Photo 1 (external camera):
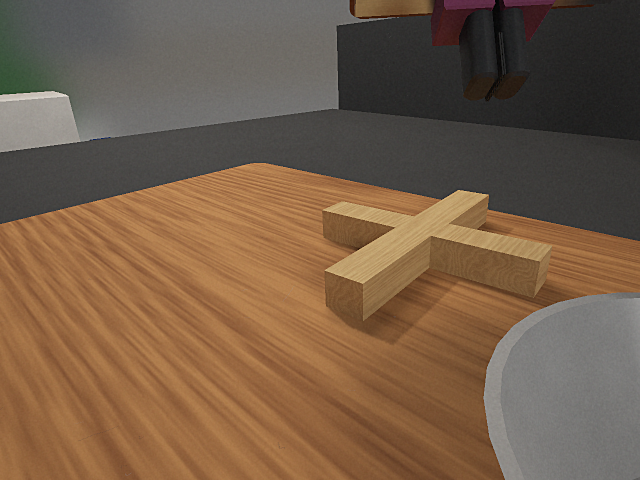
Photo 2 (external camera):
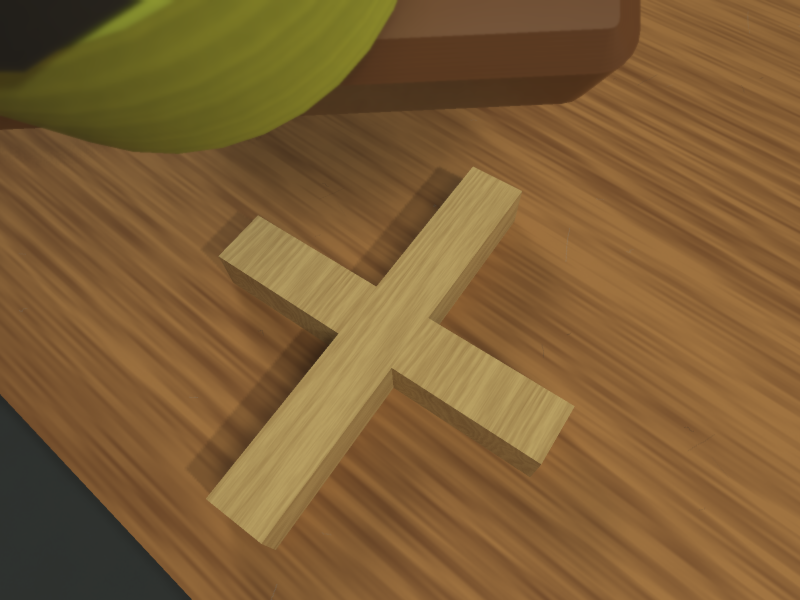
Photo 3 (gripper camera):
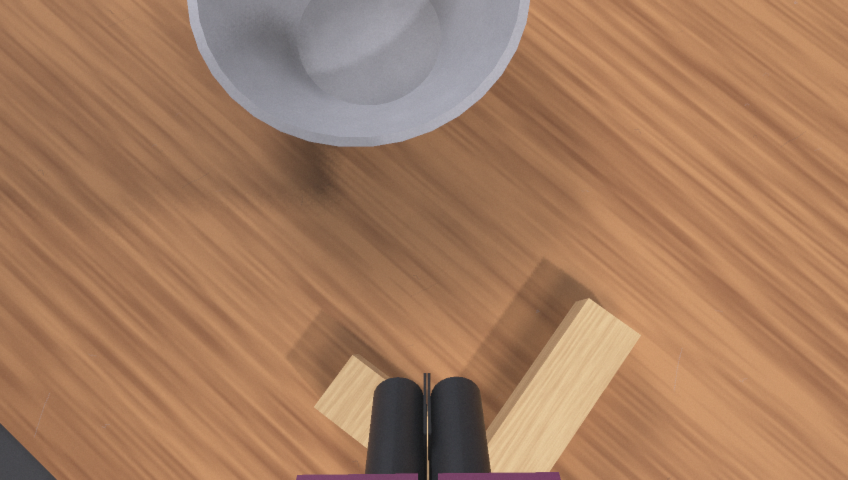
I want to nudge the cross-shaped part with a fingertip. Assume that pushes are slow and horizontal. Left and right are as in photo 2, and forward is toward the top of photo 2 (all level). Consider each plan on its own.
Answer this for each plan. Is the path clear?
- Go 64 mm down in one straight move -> Yes
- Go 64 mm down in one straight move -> Yes
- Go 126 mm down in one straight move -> No
